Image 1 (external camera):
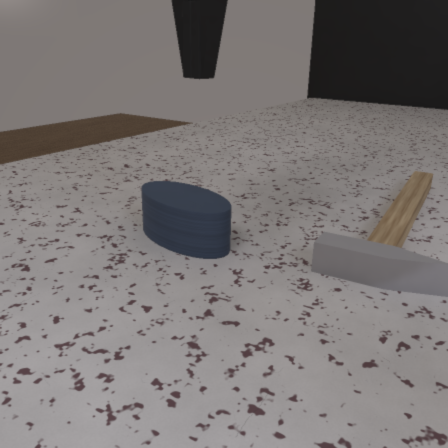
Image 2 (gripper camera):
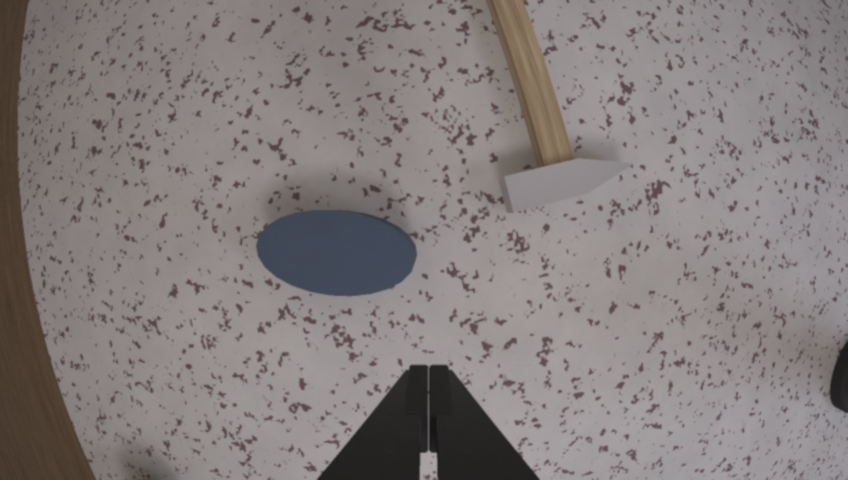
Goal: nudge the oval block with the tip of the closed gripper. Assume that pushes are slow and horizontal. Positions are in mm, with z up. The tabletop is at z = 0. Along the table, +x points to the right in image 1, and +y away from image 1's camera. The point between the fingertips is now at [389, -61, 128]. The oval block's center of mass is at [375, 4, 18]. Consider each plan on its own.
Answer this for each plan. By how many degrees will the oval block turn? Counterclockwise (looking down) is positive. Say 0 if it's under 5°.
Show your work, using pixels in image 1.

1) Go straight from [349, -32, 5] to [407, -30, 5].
Center of mass: [184, 216]
Path: [145, 250] to [224, 250]
Looking along the push, its line passes 35 mm right of the center of mass.
Pushing on the right turns it counterclockwise.
Answer: 27

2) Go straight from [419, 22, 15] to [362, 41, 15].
Center of mass: [184, 216]
Path: [239, 213] to [172, 204]
Looking along the push, its line passes 31 mm right of the center of mass.
Pushing on the right turns it counterclockwise.
Answer: 15

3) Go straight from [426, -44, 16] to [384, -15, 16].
Center of mass: [184, 216]
Path: [251, 244] to [193, 228]
Looking along the push, its line passes 11 mm left of the center of mass.
Pushing on the left turns it clockwise.
Answer: -12

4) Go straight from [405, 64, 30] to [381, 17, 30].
Center of mass: [184, 216]
Path: [222, 181] to [192, 197]
The line of the push goes through the center of mass.
That leaves almost no lever to turn it.
Answer: 0

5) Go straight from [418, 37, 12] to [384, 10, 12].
Center of mass: [184, 216]
Path: [237, 210] to [196, 221]
Looking along the push, its line passes 1 mm left of the center of mass.
That leaves almost no lever to turn it.
Answer: 0
